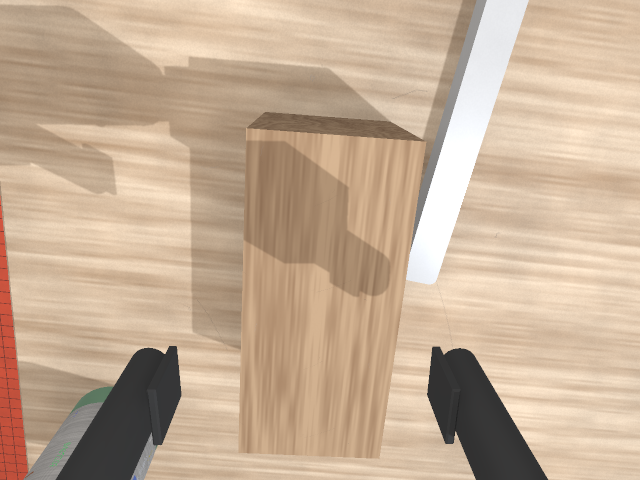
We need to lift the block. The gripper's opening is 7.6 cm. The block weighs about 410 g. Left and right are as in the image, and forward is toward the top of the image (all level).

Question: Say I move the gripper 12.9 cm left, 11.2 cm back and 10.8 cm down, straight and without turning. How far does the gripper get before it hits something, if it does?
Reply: About 8.4 cm

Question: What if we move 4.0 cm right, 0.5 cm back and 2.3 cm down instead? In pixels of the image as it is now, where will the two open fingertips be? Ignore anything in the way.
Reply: (311, 343) and (523, 343)

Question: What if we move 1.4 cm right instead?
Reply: (224, 369) and (473, 370)

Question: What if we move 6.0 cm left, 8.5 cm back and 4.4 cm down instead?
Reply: (88, 476) and (259, 475)
